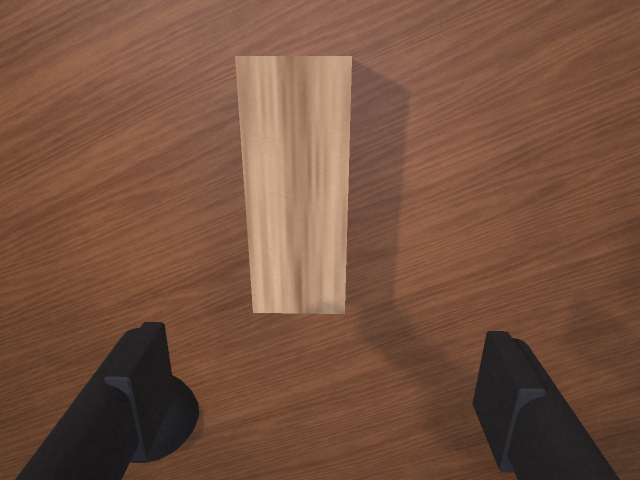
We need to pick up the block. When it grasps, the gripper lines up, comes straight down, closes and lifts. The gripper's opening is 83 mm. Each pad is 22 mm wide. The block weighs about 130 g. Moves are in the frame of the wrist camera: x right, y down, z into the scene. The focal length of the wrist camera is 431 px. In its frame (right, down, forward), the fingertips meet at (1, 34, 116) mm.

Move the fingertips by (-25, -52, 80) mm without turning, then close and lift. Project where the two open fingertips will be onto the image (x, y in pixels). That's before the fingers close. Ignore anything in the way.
(175, 197) and (357, 201)

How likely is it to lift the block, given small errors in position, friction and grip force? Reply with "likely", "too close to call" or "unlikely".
likely
